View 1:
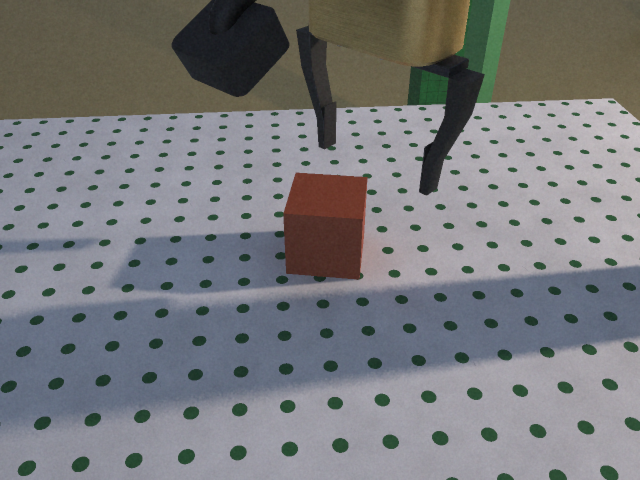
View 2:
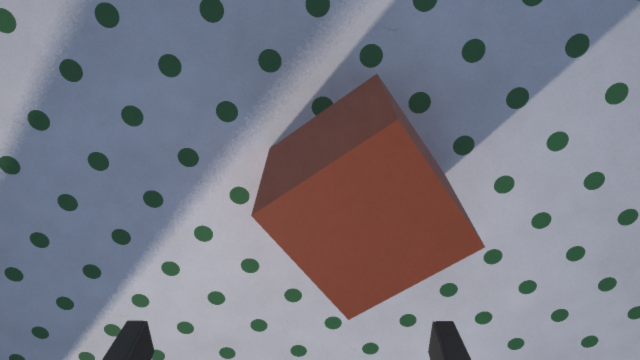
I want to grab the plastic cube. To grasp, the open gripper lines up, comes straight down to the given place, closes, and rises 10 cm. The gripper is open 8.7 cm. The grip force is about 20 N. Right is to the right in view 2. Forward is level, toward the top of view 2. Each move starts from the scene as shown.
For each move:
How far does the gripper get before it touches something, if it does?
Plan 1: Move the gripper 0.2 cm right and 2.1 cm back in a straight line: All the way
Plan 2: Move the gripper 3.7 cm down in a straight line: About 2.7 cm
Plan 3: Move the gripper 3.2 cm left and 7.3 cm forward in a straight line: All the way
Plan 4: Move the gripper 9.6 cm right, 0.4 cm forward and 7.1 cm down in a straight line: About 5.5 cm
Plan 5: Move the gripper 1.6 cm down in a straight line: All the way
